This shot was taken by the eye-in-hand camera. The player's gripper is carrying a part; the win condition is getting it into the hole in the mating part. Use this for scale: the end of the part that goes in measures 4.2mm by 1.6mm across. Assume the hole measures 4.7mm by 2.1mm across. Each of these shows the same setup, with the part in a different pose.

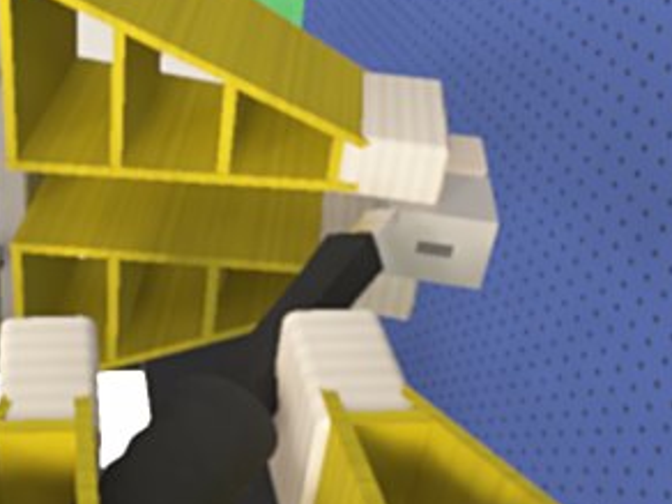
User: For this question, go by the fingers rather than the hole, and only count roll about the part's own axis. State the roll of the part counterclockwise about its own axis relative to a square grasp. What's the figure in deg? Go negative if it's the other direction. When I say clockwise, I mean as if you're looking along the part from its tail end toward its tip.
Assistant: 25
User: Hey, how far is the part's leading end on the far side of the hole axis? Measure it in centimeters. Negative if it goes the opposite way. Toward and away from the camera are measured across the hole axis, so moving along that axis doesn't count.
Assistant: -0.84
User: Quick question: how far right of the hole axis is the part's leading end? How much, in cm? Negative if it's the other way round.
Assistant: -0.60

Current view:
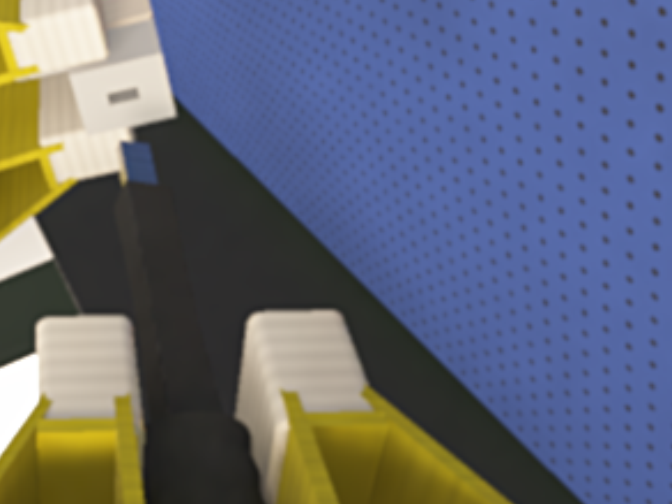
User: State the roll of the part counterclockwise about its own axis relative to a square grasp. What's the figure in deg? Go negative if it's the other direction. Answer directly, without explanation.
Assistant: -16
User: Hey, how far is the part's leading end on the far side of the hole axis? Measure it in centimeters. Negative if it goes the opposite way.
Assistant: -0.25

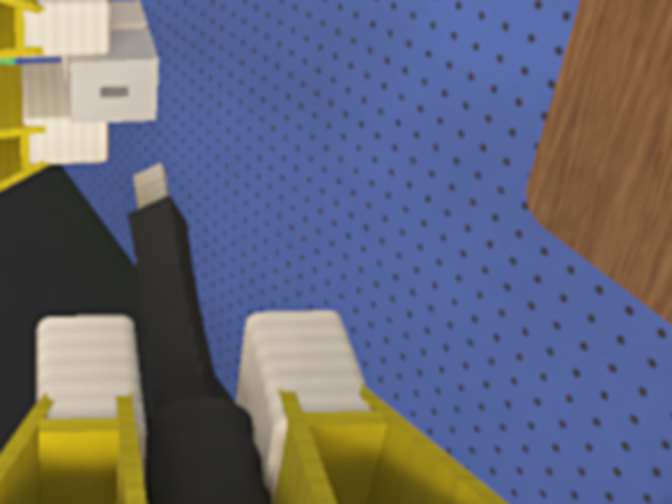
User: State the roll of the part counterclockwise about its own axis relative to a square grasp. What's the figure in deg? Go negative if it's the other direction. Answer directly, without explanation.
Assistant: 29
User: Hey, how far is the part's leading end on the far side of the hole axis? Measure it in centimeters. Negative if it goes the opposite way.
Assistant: -0.14
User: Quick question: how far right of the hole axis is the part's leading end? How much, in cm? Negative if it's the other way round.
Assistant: 0.24

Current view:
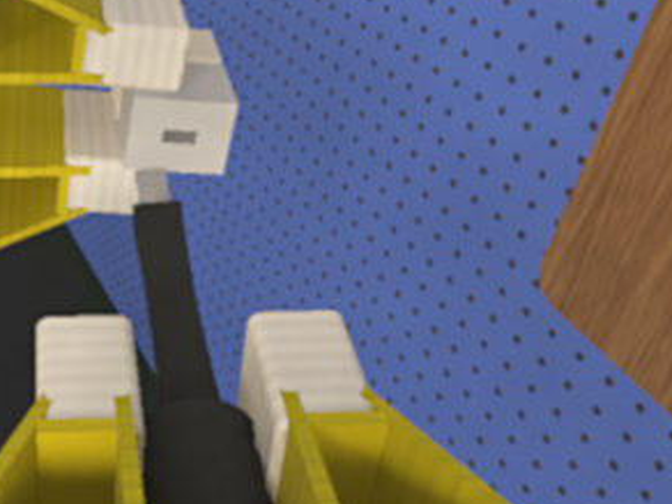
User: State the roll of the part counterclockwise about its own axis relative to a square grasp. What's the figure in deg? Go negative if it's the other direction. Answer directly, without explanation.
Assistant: 4
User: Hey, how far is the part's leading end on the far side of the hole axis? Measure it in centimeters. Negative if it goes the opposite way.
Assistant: 0.44
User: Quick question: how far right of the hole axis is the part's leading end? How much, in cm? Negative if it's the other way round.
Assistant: -0.50

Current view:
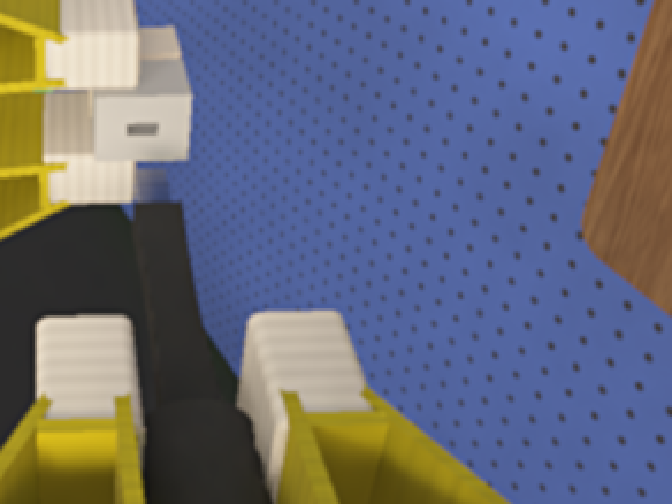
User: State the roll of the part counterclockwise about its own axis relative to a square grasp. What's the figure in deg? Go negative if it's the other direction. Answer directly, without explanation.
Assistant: 0
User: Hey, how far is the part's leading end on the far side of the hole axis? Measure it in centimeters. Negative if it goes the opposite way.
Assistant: 0.00
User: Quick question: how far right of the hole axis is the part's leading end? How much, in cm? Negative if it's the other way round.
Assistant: 0.00
